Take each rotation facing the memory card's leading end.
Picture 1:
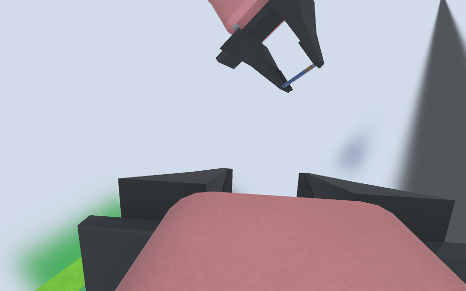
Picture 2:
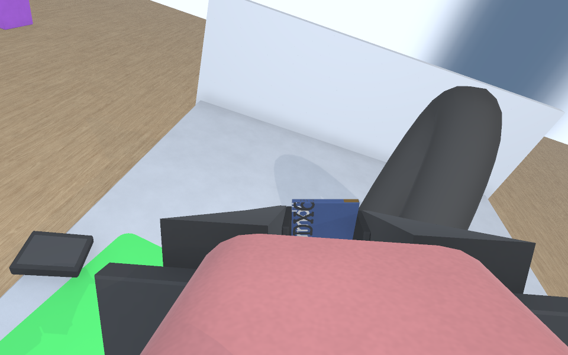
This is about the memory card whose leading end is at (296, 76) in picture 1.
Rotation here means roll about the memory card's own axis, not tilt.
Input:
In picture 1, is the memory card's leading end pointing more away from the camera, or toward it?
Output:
toward
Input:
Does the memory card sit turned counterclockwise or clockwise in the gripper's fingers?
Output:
clockwise
